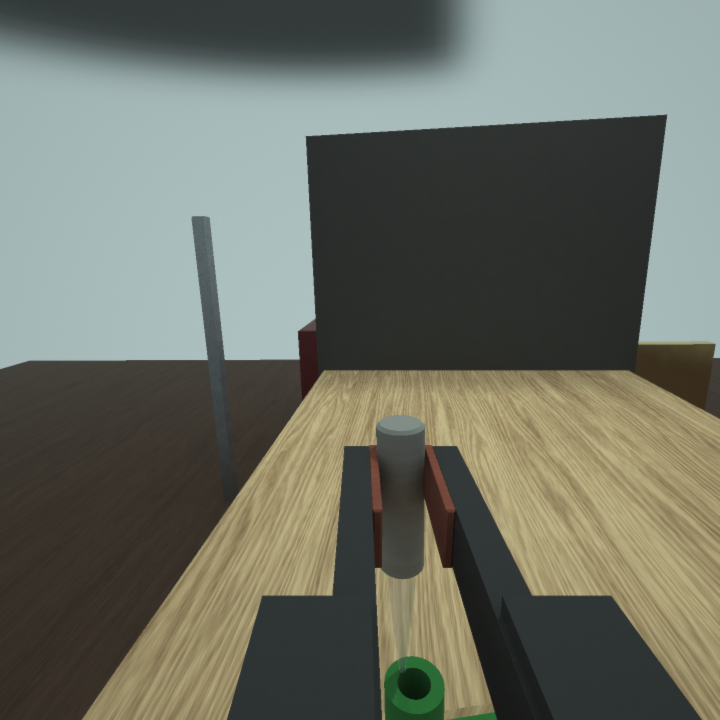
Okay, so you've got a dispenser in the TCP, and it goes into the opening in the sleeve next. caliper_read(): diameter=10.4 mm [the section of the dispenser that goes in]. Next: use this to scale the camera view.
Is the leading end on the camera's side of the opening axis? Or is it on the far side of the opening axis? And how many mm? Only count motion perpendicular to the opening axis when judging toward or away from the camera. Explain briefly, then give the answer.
Leading end at (402, 670), opening at (414, 683)
Gap along the axis ≈ 0.2 mm
Pushed straight in, it lands at (402, 670)
Its miss has a component of 11.9 px away from the camera
Scale that way ≈ 2.79 px/mm
Offset = 11.9 / 2.79 = 4.3 mm
=> 4.3 mm to the far side
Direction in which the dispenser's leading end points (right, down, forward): [0.03, 0.97, 0.24]
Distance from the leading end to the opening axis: 5.8 mm
